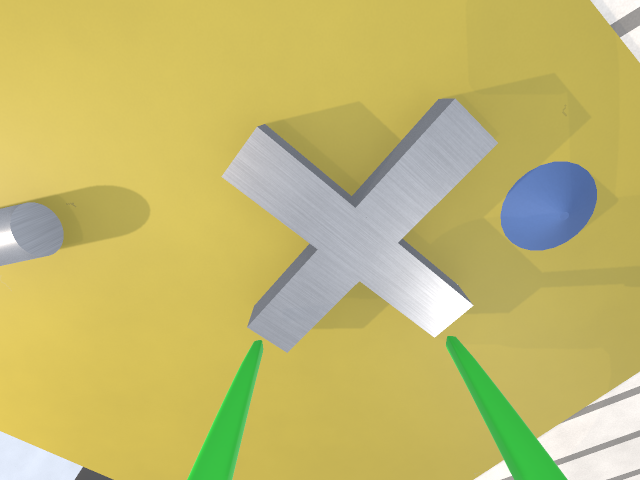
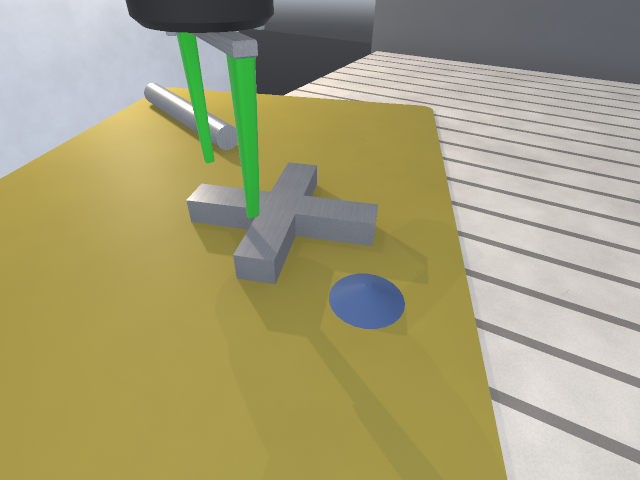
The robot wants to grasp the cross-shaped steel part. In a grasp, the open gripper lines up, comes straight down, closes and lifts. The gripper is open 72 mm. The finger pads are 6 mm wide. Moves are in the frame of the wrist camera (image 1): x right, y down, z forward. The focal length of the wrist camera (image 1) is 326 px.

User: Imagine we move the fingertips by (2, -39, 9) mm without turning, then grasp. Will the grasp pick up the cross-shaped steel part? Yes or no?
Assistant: Yes

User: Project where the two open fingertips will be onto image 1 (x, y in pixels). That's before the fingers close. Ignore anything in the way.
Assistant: (271, 245) and (443, 240)

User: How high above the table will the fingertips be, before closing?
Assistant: 13 mm
